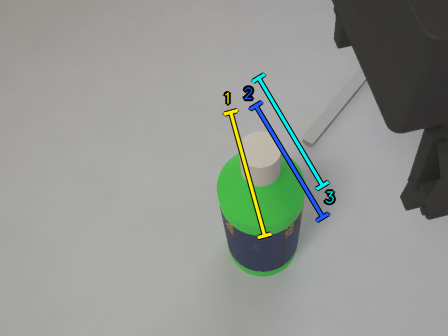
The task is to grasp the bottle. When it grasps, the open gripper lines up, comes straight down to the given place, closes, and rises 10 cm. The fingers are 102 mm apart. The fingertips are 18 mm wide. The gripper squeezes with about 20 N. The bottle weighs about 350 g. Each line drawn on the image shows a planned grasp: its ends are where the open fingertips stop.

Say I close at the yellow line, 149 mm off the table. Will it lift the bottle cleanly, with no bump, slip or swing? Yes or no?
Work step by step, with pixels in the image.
Open fingertips: [230, 112] and [264, 235]
Way in: clear.
The fingers overlap it by 27 mm from their tips.
Width at the pads: 27 mm
Once gripped, the pads press on it about 5° from head-on.
Weight: about 350 g
Center of mass: [262, 213], 8 mm horizontally from the middle of where it's gripped
The pads can hold that.
Answer: Yes
